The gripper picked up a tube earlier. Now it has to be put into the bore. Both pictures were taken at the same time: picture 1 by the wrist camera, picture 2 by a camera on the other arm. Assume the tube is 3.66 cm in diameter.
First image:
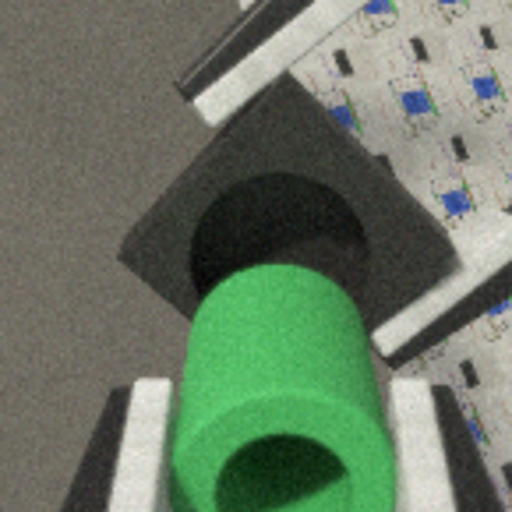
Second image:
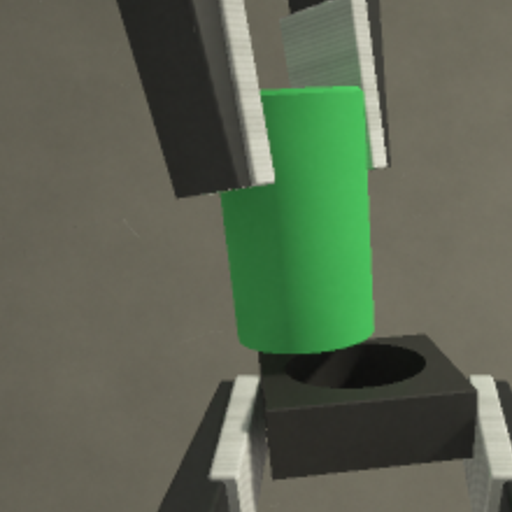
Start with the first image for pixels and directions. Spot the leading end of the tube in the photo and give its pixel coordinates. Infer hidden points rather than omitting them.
(277, 350)
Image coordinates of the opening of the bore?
(279, 262)
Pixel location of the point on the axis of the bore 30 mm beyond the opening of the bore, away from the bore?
(279, 315)
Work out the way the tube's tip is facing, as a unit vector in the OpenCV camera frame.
[-0.03, -0.46, 0.89]
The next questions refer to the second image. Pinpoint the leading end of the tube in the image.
(306, 332)
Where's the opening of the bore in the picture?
(355, 363)
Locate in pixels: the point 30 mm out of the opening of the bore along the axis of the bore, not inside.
(350, 246)
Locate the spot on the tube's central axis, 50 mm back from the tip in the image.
(289, 132)
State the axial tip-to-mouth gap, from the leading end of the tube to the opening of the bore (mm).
6.1 mm
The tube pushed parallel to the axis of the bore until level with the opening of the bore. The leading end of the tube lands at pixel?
(308, 353)
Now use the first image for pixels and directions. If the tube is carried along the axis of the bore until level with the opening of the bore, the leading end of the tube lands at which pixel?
(278, 339)
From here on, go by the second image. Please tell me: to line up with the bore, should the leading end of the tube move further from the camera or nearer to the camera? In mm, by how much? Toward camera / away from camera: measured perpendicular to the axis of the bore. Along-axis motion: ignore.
nearer, 11.0 mm
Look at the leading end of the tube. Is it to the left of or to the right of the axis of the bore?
left
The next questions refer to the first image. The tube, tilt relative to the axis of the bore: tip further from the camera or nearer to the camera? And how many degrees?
0.0 deg
